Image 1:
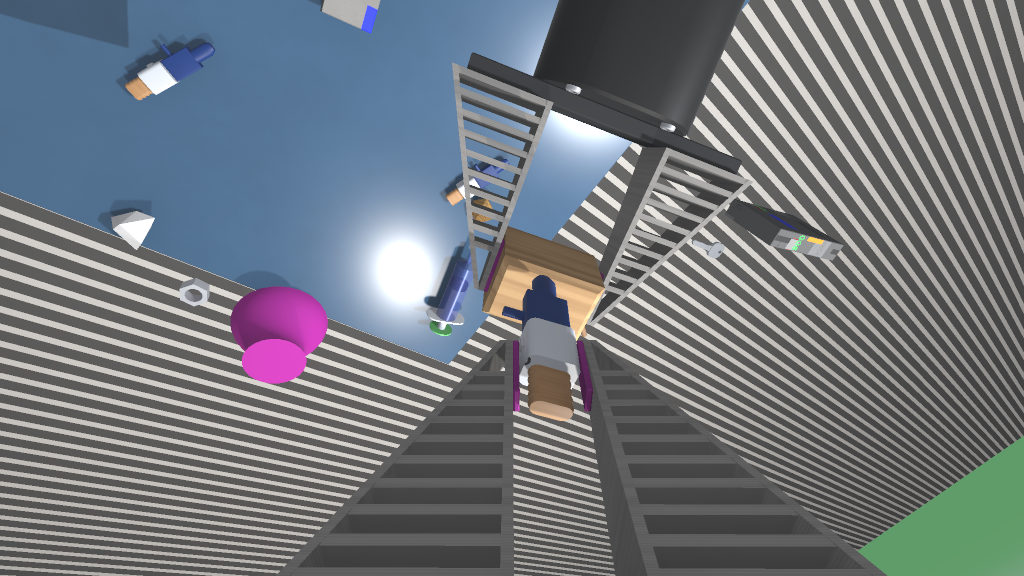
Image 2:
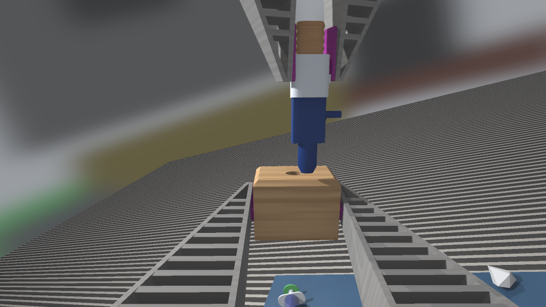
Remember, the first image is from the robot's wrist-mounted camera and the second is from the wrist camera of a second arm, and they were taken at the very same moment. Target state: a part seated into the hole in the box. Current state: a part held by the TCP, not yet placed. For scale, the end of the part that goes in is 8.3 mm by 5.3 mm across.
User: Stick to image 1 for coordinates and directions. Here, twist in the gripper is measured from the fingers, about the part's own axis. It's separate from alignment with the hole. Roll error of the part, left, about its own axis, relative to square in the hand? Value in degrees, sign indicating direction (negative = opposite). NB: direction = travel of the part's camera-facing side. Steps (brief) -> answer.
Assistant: Across its tip, its midline runs from (536, 277) to (550, 281)
Square in the fingers, that would run from (536, 279) to (551, 279)
So it's rolled about 19° right
=> -19
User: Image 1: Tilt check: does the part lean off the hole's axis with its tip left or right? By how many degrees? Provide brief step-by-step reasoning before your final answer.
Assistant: Tip at (543, 279)
50 mm back along its center line: (549, 379)
If it were straight, that would be at (554, 372)
The difference has a component of 6.1 px left
At about 3.87 px/mm, that's 6.1 / 3.87 = 1.6 mm
Its back end leans asin(1.6 / 50) = 2° that way, so its tip points right
=> right, 2°
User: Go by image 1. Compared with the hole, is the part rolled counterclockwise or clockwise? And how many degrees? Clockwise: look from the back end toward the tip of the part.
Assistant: counterclockwise, 2°
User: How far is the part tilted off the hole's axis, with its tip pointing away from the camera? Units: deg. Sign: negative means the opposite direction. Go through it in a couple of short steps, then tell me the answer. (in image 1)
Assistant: Tip at (543, 279)
50 mm back along its center line: (549, 379)
If it were straight, that would be at (554, 372)
The difference has a component of 7.2 px away from the camera
At about 3.0 px/mm, that's 7.2 / 3.0 = 2.4 mm
Its back end leans asin(2.4 / 50) = 3° that way, so its tip points towards the camera
=> -3
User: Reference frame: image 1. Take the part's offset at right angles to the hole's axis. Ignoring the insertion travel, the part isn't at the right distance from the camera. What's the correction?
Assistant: Move it farther from the camera.
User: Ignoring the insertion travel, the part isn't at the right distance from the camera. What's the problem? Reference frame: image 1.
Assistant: It's too close to the camera.
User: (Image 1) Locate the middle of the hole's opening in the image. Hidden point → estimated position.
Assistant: (544, 300)
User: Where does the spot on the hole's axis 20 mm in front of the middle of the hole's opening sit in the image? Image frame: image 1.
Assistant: (548, 332)
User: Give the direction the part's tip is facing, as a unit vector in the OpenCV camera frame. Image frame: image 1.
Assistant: [0.03, -0.54, 0.84]
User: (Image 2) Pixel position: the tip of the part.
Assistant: (307, 172)
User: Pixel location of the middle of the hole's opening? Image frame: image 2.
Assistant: (294, 173)
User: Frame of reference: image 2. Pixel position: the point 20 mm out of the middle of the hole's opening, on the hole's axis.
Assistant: (295, 131)
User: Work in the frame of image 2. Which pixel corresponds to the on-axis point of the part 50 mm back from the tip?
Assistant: (309, 51)
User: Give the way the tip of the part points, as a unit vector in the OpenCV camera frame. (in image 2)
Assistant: [0.01, 0.98, 0.20]
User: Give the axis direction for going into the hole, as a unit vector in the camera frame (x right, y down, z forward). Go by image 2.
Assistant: [0.01, 0.97, 0.26]
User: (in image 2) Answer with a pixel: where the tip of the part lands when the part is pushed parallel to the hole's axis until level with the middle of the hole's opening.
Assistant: (306, 180)
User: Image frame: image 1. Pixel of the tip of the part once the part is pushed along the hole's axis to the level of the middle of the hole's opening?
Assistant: (543, 274)
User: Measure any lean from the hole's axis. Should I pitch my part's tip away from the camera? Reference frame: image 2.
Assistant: Yes.
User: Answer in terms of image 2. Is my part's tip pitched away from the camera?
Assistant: No.
